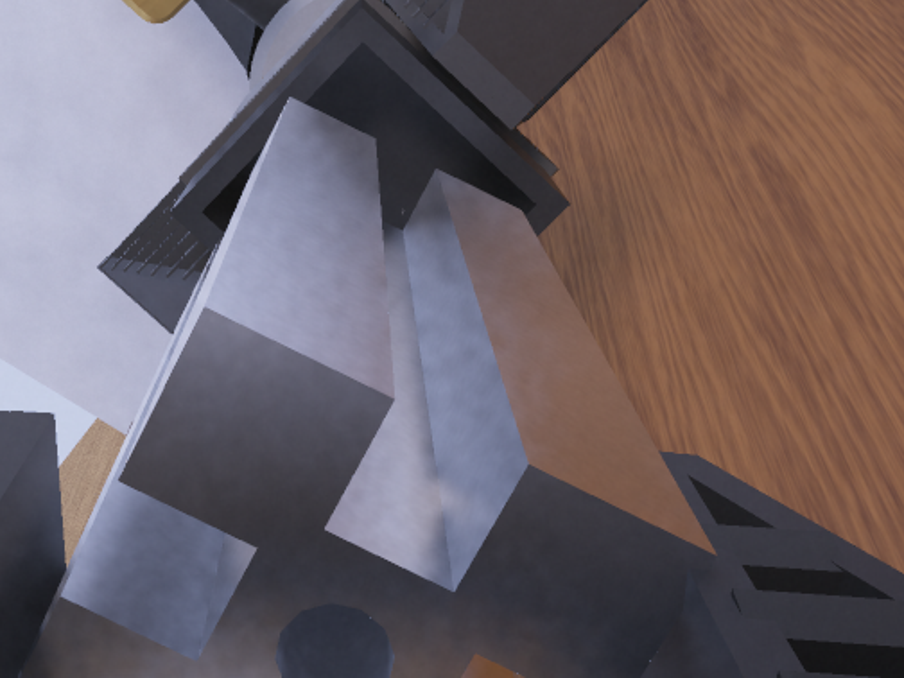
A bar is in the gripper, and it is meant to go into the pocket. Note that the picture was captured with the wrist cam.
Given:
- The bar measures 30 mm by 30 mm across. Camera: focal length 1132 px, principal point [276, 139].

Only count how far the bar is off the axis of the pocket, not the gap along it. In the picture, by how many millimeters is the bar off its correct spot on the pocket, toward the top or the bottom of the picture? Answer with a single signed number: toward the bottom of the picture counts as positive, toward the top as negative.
+3 mm
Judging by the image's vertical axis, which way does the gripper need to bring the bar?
Up
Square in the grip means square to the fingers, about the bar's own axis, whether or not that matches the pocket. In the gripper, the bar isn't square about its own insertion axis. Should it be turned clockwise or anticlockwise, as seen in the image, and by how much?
anticlockwise, 24°
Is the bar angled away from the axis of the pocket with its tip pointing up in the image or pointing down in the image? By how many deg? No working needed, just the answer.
0°
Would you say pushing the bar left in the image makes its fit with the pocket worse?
Yes
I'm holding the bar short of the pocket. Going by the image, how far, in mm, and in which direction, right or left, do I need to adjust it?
2 mm, right
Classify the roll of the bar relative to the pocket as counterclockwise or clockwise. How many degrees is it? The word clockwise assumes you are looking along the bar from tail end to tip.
17° counterclockwise
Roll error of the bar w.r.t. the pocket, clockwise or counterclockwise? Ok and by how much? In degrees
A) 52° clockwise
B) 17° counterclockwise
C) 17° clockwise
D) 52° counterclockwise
B
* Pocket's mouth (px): [367, 208]
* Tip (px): [348, 264]
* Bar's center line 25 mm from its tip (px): [345, 340]
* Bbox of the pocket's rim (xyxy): [201, 41, 536, 366]
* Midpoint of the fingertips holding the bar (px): [331, 516]
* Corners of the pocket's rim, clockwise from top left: [362, 41], [536, 204], [371, 366], [201, 212]
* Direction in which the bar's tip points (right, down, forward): [0.07, -0.19, 0.98]
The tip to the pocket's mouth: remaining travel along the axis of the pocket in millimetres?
Can't tell exactly when looking along the axis: roughly 6 to 22 mm. A side view would settle it.
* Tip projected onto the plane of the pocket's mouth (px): [349, 227]
